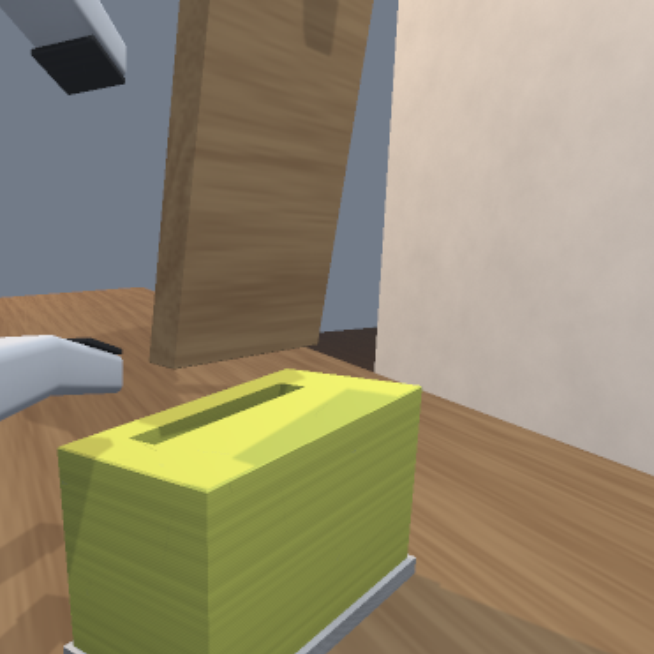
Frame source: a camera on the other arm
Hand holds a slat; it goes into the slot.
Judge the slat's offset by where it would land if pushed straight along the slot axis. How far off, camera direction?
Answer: 4.7 mm too far from the camera.
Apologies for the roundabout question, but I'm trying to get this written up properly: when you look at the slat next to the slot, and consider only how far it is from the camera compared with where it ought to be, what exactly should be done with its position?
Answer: Move it closer to the camera
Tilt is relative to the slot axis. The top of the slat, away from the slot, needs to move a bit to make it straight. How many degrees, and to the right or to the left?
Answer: 7° to the left
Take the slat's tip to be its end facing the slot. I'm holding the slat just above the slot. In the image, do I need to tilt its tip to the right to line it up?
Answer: Yes
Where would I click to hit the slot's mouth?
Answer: (225, 409)
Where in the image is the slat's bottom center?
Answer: (242, 353)
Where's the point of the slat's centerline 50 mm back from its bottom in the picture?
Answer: (275, 95)
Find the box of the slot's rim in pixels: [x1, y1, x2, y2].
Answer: [127, 382, 305, 445]
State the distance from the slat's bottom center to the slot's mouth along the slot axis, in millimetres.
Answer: 11.3 mm
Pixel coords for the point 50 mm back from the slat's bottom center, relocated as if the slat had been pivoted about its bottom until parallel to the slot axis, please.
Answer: (243, 95)
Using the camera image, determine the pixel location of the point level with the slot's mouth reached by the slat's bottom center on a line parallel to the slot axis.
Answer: (242, 403)
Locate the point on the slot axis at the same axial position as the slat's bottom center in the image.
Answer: (225, 357)
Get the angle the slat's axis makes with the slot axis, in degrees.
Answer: 7°
